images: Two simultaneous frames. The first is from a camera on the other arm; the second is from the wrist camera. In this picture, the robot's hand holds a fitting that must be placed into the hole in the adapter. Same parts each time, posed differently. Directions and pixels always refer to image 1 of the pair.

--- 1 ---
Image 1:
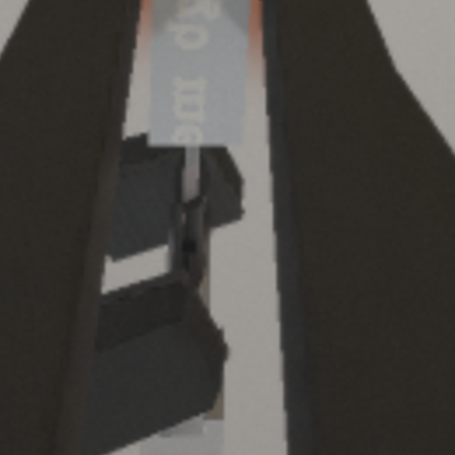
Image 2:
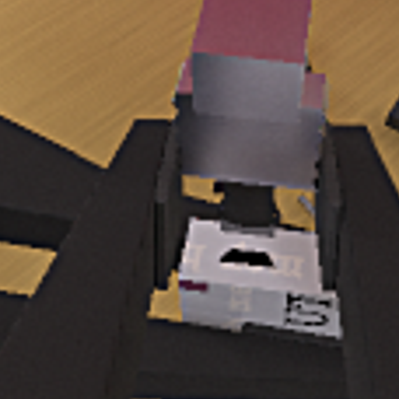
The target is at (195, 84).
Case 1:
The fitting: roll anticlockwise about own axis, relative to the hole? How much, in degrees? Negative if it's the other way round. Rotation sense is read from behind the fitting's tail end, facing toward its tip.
0
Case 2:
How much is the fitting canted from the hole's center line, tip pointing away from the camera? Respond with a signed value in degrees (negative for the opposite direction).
0
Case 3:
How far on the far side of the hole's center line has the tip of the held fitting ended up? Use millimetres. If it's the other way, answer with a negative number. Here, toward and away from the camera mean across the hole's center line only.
0
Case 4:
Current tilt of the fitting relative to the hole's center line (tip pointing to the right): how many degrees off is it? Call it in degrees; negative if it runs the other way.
0
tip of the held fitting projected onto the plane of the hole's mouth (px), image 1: (195, 84)

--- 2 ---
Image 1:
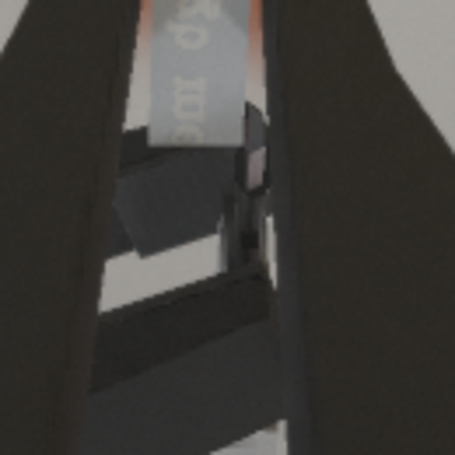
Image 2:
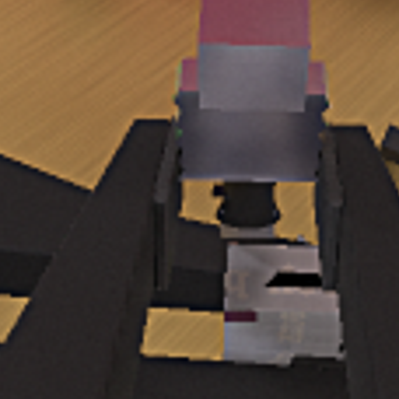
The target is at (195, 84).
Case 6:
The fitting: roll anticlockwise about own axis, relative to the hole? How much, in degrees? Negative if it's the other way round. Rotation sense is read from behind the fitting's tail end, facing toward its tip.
+1
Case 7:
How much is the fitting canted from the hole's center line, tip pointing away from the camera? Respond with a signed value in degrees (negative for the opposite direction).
+1
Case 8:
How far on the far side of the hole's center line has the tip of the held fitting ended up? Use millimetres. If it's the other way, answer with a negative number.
-9
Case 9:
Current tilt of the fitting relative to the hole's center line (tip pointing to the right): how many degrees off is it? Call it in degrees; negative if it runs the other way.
+2
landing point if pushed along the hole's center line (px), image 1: (257, 128)

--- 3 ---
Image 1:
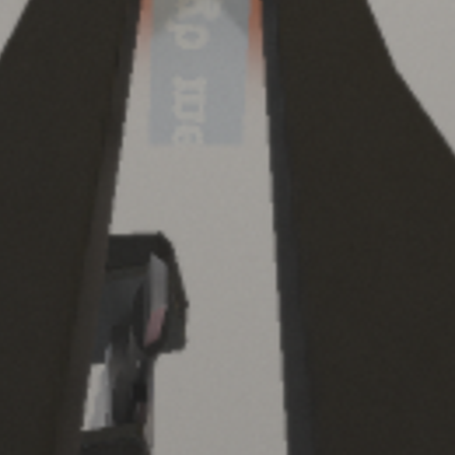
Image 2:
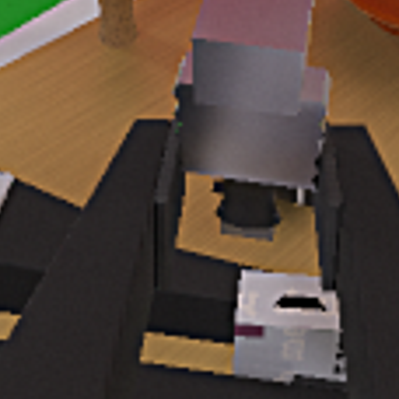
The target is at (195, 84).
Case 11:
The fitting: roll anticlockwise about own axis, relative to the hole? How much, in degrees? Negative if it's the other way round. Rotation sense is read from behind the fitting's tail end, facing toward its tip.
-4
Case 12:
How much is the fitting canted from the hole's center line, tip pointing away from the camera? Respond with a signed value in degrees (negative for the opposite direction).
0
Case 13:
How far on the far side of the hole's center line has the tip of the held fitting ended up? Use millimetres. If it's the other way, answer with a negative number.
-11
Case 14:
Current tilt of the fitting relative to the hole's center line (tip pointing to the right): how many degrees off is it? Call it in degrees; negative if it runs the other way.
+10
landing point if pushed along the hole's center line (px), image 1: (163, 138)

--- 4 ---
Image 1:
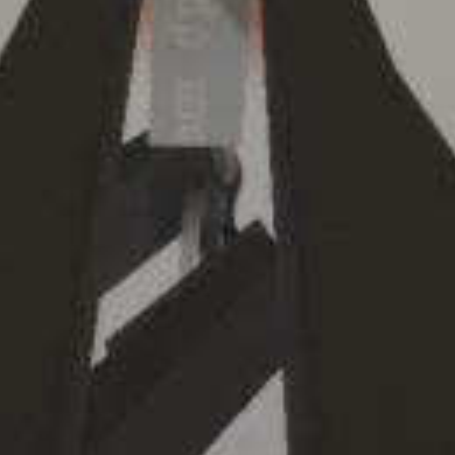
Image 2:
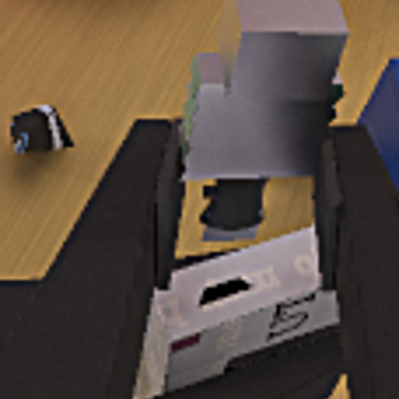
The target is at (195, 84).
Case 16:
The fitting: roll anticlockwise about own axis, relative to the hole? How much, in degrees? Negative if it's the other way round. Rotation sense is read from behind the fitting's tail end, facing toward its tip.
-15
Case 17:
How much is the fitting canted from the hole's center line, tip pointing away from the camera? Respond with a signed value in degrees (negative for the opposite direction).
-1
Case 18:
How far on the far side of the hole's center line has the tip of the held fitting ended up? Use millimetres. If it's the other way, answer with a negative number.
+1
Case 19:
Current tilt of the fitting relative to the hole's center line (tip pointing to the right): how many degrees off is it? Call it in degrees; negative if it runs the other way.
0
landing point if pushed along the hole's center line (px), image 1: (227, 78)

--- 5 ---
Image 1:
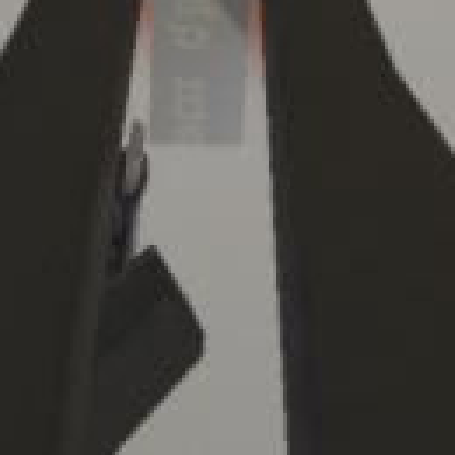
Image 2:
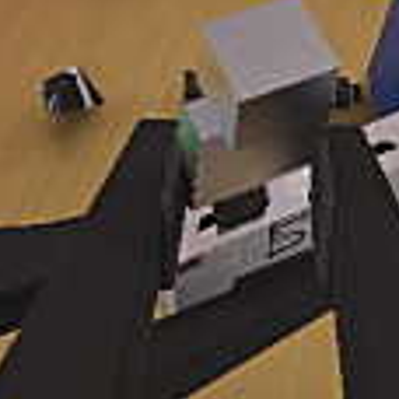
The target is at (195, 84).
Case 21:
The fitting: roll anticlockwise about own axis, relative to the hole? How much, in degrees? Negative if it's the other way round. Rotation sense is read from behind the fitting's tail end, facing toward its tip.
-1
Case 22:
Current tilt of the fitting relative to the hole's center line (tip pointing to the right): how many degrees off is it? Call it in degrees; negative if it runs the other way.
+9
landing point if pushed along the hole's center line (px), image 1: (139, 84)

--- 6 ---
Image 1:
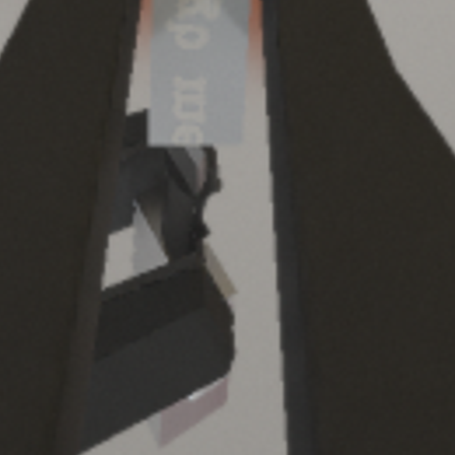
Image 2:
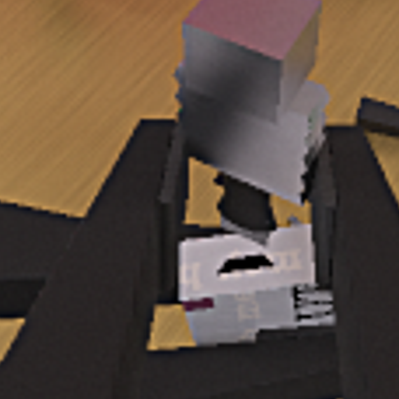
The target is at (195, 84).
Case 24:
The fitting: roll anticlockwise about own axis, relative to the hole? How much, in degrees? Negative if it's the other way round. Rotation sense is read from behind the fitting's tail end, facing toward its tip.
-31
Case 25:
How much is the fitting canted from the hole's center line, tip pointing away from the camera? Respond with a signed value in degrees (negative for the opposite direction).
-7
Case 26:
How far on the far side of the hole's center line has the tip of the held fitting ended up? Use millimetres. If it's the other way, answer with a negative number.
+1
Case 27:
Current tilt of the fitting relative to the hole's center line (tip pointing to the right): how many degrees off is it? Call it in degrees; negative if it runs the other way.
+1
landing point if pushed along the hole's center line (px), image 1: (191, 77)
